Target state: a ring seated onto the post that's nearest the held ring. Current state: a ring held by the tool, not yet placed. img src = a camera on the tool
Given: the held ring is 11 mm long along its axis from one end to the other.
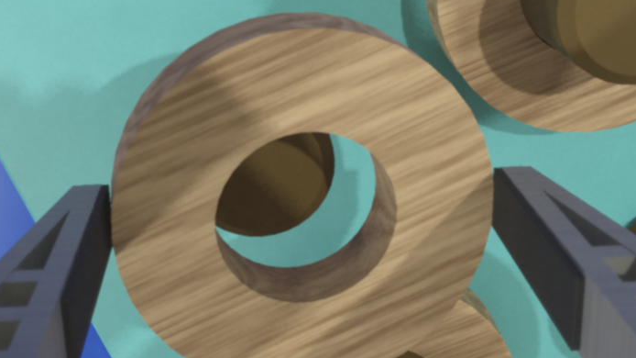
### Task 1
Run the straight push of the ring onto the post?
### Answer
Not yet. Tilt the ring's back end 7 degrees left, pivoting on its leading end. Move the ring 0.49 cm left. Then push it straight on.

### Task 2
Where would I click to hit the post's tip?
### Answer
(257, 170)

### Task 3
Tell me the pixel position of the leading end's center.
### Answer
(291, 189)

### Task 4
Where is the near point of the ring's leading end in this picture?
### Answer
(274, 13)

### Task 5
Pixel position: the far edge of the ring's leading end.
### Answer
(307, 344)

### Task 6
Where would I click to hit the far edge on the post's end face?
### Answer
(263, 230)

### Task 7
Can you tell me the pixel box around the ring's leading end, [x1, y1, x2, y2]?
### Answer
[111, 11, 465, 346]

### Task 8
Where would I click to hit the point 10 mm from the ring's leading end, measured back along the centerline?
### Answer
(305, 216)

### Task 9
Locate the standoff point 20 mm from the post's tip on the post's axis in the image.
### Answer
(260, 223)

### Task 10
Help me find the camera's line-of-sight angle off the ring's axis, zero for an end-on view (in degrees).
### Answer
24 degrees

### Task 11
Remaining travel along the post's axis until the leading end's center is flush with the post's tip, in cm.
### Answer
0.86 cm

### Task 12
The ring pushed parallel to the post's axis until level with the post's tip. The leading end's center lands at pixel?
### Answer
(288, 168)

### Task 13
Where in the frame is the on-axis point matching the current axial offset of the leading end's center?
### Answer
(258, 191)

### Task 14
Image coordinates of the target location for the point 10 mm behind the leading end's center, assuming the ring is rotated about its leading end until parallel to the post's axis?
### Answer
(296, 217)
